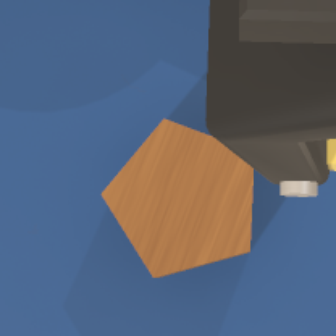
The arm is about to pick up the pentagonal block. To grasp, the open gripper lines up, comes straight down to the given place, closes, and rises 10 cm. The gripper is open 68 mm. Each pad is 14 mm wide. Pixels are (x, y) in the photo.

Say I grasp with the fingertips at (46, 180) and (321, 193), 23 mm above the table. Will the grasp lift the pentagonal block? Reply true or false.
false
